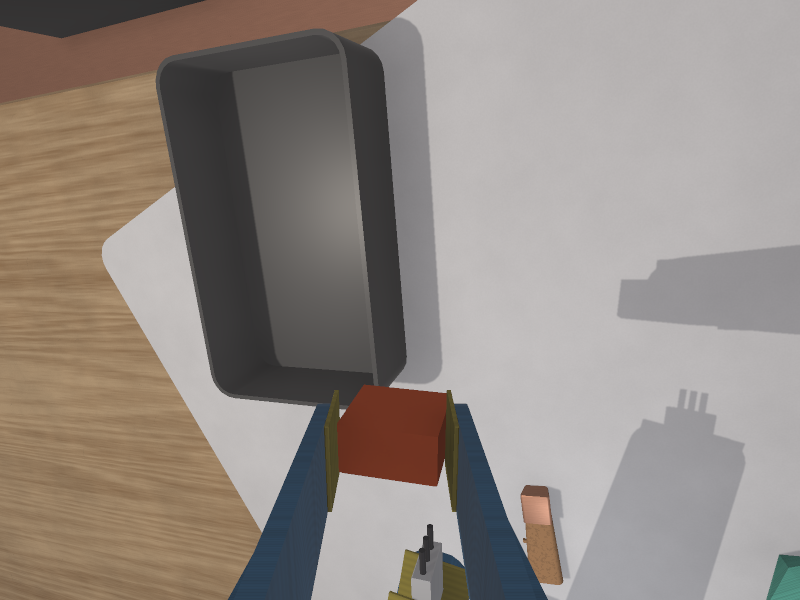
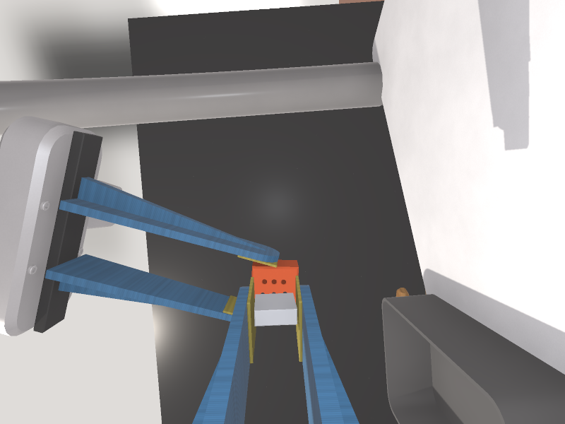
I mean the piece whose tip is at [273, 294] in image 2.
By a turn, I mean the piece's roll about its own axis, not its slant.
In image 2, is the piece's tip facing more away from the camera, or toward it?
away
